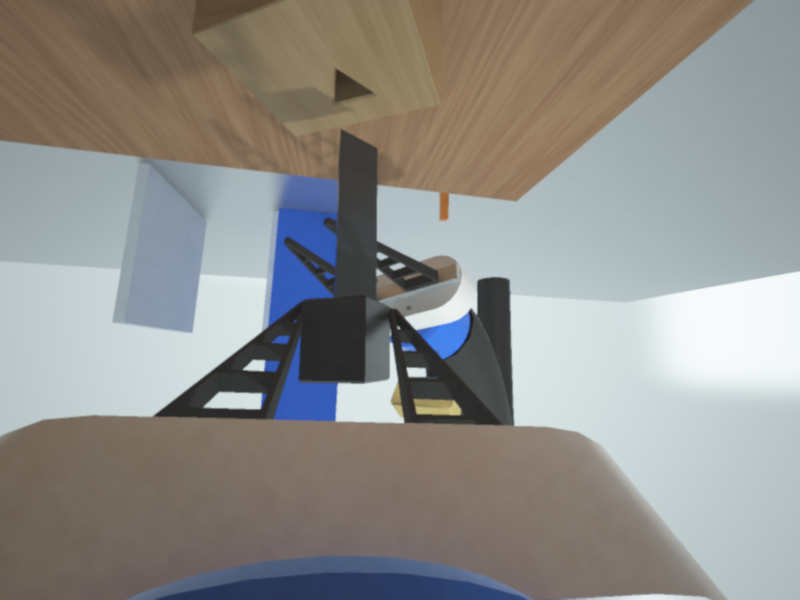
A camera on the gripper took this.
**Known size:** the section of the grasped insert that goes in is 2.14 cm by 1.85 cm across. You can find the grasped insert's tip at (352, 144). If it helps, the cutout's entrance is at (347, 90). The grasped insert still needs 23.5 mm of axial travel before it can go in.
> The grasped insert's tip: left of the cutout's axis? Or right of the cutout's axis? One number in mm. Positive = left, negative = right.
-3.7

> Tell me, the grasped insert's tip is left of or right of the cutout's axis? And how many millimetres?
Right, 3.7 mm

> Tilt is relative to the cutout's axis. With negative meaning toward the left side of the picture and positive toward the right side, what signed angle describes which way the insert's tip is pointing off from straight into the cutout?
-2°

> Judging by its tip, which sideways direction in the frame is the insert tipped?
Left

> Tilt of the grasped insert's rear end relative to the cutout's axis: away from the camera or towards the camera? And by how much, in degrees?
Towards, 1 degree

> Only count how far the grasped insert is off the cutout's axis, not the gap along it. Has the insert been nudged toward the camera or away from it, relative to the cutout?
Away from it
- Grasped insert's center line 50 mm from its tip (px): (350, 243)
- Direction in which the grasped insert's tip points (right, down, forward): [-0.01, -0.98, 0.18]
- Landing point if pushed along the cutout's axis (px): (354, 101)
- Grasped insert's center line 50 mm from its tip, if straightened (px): (346, 243)
